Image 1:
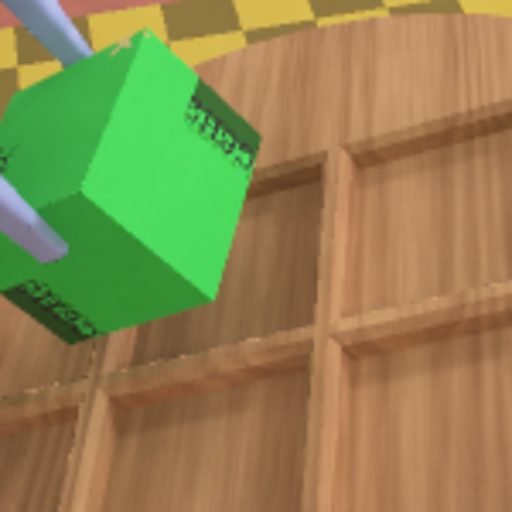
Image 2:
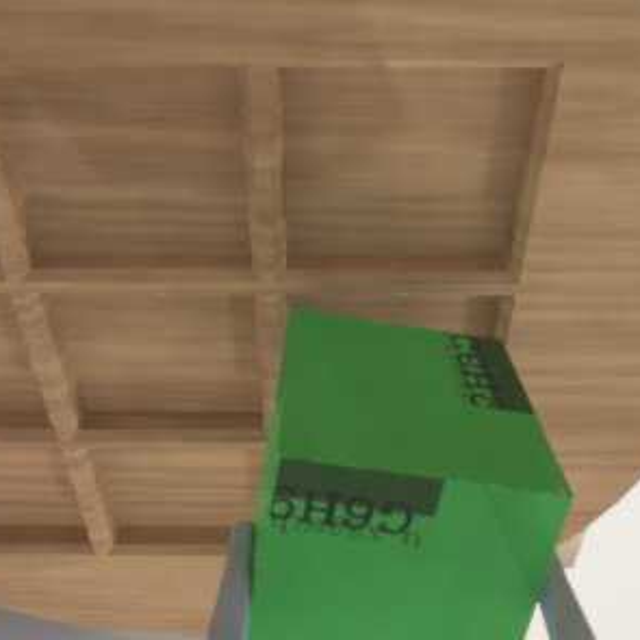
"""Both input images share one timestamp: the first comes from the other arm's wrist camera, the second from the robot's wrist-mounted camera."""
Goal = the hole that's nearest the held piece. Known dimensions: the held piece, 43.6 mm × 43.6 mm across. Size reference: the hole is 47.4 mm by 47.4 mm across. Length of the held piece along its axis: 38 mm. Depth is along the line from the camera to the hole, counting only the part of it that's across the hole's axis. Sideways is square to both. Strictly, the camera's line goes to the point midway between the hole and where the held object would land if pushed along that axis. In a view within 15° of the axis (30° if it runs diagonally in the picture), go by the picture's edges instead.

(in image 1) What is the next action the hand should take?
Swing the held piece's rear end 11.2° right and 8.1° towards the camera, pivoting on its leading end. Twist it 9.5° counterclockwise, as seen from its rear end. Move the held piece 6.7 mm right. Then push it straight in.

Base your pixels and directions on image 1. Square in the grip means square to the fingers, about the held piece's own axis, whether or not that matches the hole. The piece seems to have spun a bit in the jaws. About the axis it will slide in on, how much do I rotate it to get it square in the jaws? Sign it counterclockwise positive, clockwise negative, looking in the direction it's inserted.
9.5°
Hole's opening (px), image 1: [218, 258]
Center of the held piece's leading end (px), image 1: [166, 240]
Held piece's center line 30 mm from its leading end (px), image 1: [70, 159]
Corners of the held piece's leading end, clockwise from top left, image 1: [127, 189], [262, 136], [214, 301], [69, 345]
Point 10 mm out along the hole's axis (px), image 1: [197, 230]
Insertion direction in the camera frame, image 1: [0.42, 0.70, 0.57]
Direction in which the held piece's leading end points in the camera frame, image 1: [0.63, 0.62, 0.47]
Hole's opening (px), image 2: [389, 375]
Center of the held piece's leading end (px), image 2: [376, 413]
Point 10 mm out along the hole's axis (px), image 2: [393, 413]
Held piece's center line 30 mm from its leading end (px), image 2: [391, 544]
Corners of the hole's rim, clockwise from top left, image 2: [286, 300], [505, 301], [478, 438], [291, 437]
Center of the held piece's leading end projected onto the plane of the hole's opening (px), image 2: [372, 360]
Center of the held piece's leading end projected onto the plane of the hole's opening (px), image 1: [195, 278]

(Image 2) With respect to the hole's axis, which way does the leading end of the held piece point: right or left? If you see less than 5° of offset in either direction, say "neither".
neither
